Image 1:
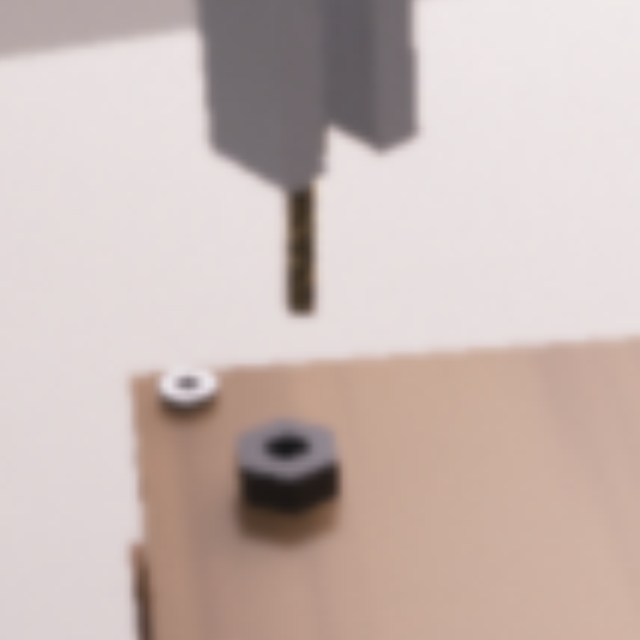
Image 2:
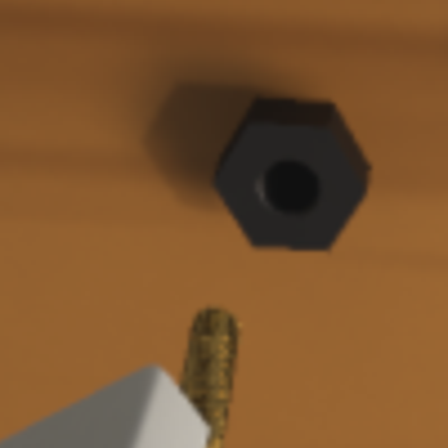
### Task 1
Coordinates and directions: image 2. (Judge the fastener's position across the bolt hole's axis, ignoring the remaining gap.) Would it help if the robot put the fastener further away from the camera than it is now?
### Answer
No
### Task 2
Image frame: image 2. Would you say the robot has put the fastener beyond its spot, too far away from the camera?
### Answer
Yes
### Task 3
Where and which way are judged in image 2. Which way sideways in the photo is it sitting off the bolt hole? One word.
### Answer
left
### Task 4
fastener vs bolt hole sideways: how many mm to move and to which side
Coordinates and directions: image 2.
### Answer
2.5 mm, right
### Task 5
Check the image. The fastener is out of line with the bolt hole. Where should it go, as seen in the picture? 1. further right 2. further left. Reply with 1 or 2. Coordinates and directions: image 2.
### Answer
1
